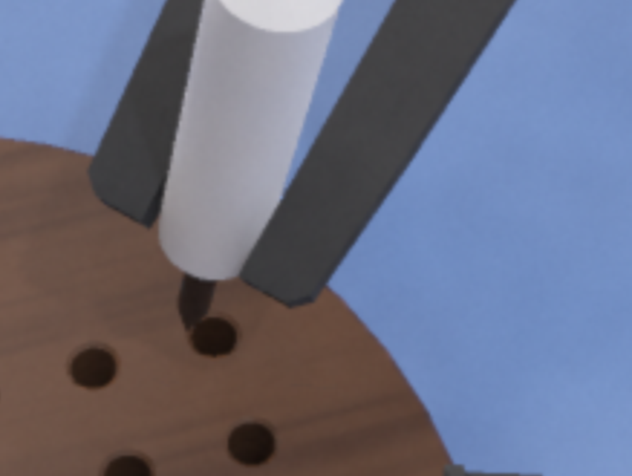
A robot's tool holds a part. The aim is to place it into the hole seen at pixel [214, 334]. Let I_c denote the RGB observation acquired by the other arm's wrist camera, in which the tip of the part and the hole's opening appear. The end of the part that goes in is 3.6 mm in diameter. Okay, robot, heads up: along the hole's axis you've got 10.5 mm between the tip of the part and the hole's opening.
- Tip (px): [187, 328]
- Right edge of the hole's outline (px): [237, 334]
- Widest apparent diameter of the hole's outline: 46 px
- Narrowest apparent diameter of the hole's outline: 40 px
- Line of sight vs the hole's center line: 30°
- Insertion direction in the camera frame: [0.03, 0.47, 0.88]
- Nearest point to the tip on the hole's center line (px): [215, 287]
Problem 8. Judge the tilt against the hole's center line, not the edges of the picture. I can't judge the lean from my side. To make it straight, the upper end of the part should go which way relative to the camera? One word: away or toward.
away
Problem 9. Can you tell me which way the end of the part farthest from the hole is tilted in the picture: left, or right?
Right
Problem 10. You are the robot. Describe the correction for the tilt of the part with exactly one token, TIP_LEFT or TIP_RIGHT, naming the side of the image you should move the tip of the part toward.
TIP_RIGHT
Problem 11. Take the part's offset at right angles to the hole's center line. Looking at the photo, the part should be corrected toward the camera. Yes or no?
No
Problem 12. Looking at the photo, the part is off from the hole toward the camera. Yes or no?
Yes
